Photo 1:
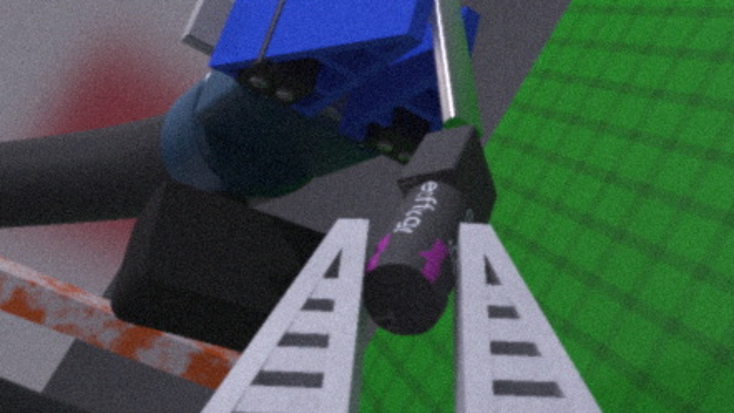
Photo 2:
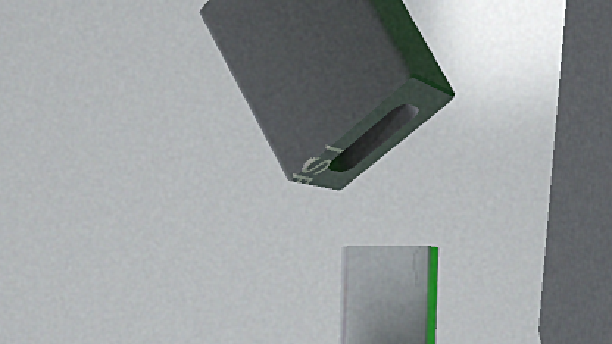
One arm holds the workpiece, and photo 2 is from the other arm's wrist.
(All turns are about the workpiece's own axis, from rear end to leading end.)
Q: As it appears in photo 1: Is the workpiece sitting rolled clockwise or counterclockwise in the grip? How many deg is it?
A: counterclockwise, 21°
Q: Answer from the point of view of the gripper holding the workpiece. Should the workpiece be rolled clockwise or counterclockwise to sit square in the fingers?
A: clockwise
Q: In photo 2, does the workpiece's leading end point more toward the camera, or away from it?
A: toward
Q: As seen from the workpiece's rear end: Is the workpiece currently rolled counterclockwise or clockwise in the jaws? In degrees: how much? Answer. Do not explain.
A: counterclockwise, 21°
